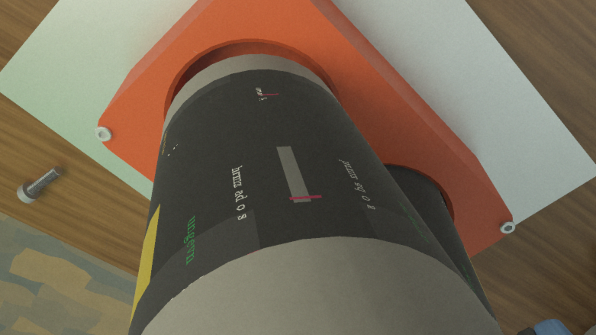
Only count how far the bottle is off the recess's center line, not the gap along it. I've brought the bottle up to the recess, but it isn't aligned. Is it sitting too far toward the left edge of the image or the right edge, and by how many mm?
The right edge, 0.8 mm
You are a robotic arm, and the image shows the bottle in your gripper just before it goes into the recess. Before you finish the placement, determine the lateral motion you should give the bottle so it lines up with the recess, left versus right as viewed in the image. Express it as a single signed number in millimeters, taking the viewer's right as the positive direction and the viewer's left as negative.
-0.8 mm
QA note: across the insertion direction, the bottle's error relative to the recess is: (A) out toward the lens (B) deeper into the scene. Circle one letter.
A
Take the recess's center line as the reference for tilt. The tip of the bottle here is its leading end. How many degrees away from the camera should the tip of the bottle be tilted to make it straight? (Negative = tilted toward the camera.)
-7.3°
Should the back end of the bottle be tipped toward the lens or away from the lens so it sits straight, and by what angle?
Away from the lens, 7.3°
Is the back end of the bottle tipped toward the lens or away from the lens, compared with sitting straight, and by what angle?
Toward the lens, 7.3°
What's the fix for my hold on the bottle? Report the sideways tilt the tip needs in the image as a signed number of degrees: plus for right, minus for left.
7.6°
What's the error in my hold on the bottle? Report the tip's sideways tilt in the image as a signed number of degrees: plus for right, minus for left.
-7.6°
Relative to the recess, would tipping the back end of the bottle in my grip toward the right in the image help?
No
